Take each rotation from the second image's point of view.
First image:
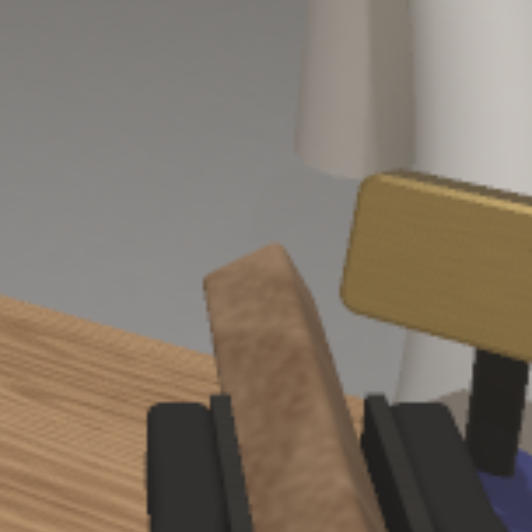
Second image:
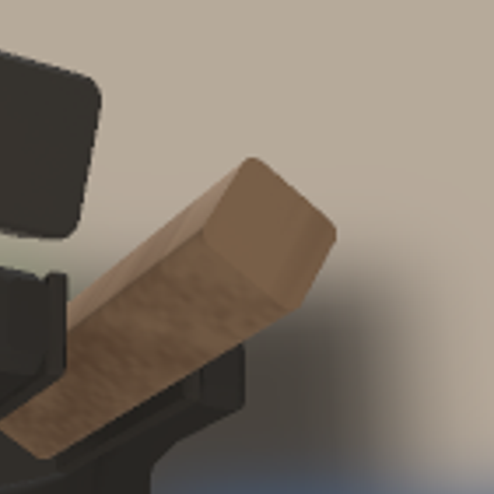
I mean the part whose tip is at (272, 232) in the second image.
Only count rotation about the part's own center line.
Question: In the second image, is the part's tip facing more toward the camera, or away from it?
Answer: Toward

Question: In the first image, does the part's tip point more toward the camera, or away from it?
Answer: Away

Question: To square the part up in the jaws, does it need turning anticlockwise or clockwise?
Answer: Anticlockwise

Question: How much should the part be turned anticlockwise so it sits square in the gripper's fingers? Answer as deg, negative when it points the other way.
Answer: 30
